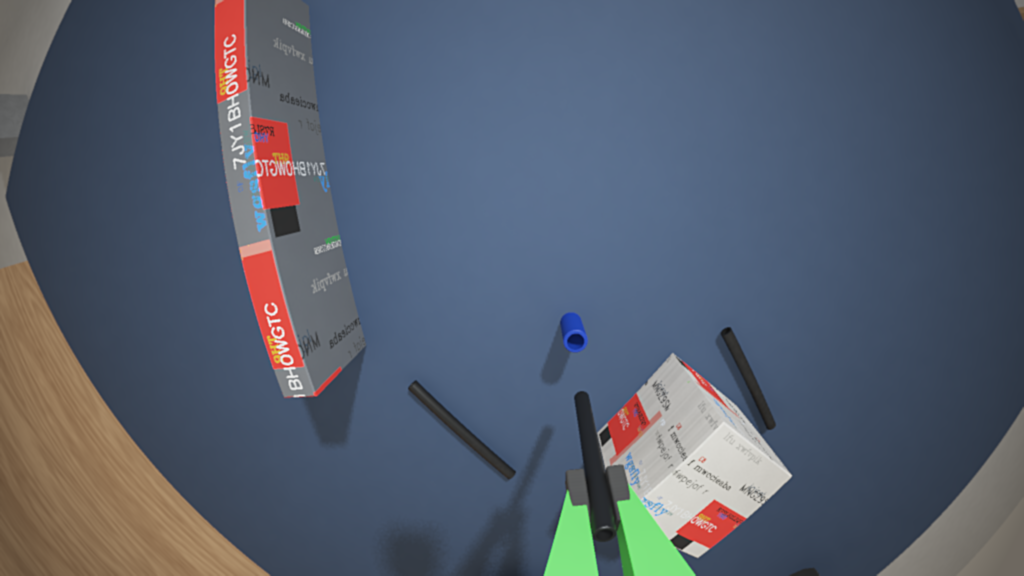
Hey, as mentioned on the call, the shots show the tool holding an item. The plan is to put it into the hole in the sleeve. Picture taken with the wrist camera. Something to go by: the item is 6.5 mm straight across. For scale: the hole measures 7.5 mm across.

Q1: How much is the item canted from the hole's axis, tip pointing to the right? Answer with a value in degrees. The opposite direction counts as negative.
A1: 1

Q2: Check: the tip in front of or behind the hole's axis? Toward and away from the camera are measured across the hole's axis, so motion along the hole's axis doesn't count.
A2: behind

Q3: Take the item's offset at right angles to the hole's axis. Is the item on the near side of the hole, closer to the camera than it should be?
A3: No
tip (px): (581, 397)
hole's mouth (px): (575, 341)
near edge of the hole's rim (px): (573, 333)
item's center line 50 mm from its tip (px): (594, 473)
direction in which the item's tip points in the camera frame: [0.06, -0.25, 0.97]
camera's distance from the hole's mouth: 17.4 cm
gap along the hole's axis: 9 mm
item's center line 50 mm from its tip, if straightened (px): (596, 473)
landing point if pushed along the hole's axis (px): (579, 387)
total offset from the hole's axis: 22 mm
